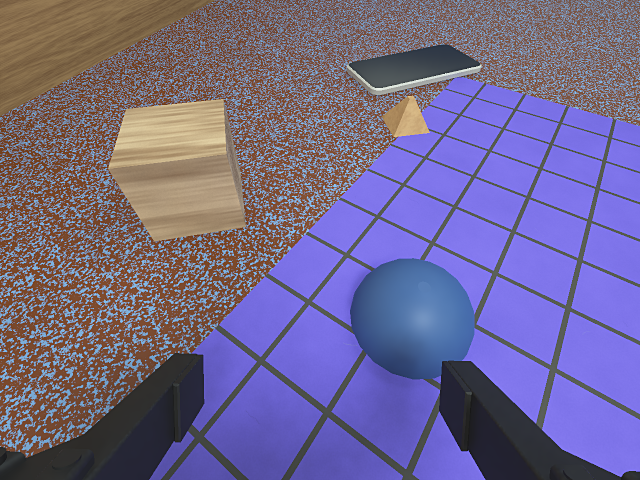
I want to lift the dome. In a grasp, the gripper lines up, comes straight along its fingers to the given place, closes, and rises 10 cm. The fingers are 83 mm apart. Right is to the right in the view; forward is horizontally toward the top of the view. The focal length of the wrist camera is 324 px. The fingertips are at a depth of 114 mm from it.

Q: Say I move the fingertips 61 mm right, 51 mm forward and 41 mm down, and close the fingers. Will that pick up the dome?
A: Yes.

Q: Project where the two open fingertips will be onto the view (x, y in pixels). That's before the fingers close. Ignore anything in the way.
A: (356, 303) and (508, 306)

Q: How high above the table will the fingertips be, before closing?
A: 17 mm
